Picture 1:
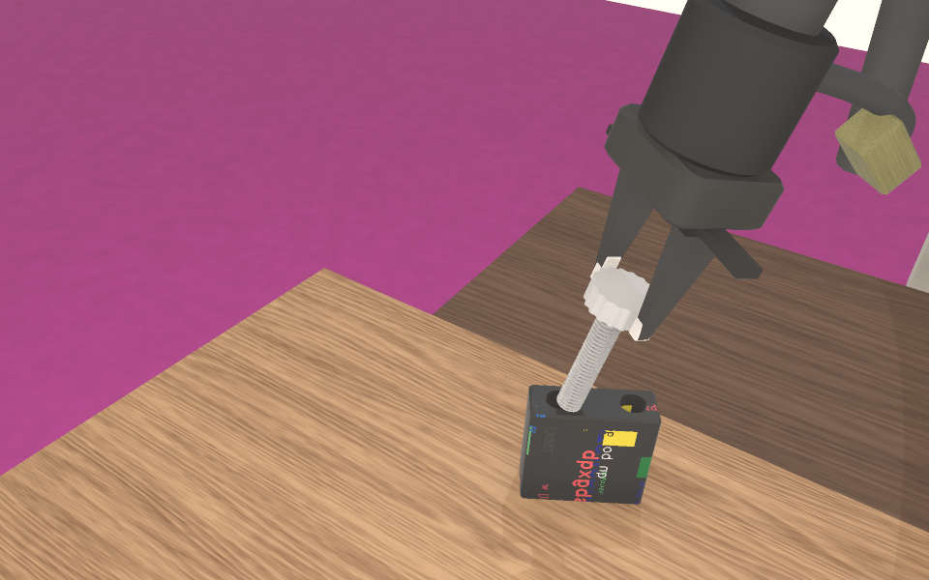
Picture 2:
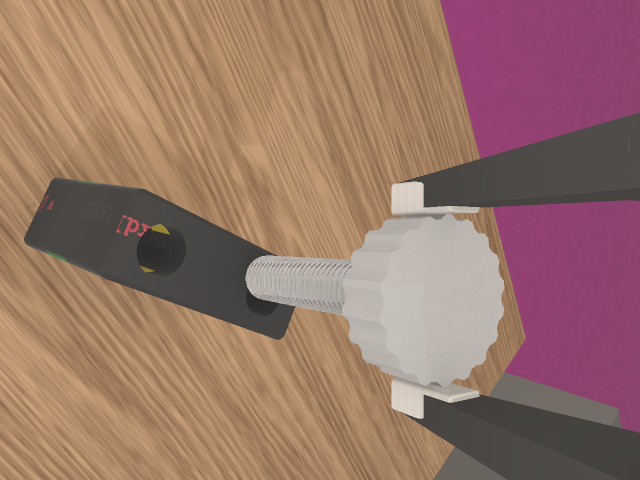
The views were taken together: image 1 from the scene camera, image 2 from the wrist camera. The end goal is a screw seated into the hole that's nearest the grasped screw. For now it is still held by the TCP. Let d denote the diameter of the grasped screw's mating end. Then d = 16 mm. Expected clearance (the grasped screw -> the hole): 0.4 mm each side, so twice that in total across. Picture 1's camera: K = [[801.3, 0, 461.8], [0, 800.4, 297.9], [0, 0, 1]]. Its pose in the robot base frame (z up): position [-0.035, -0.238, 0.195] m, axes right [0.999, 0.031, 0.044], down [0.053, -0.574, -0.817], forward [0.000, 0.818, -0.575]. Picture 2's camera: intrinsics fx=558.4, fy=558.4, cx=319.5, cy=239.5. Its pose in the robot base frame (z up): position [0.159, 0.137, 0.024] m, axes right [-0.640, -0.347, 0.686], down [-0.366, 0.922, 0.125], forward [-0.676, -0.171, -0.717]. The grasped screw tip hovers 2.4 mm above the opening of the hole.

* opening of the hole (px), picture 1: [559, 399]
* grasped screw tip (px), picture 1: [568, 402]
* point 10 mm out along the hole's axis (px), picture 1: [561, 387]
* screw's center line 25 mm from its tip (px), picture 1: [583, 373]
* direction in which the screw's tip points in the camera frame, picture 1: [-0.27, 0.76, 0.59]
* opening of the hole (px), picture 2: [264, 294]
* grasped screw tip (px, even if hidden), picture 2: [264, 277]
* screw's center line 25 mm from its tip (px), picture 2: [300, 281]
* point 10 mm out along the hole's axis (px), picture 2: [282, 299]
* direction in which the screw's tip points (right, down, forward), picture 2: [-0.54, 0.00, 0.84]
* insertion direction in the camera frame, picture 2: [-0.69, -0.13, 0.72]
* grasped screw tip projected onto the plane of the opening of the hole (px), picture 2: [260, 276]
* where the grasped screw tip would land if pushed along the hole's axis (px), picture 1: [568, 405]

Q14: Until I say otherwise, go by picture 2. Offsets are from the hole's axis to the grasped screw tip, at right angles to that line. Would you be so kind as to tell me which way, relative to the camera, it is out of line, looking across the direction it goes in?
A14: Toward the camera

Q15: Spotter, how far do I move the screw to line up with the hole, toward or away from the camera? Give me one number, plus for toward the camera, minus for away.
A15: -4.4 mm

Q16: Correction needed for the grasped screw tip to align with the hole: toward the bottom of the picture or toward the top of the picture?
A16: down

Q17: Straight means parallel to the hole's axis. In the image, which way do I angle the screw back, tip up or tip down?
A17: Tip up

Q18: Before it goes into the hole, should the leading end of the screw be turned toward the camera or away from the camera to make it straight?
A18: toward

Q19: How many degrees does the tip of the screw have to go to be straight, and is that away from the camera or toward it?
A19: 13°, toward the camera
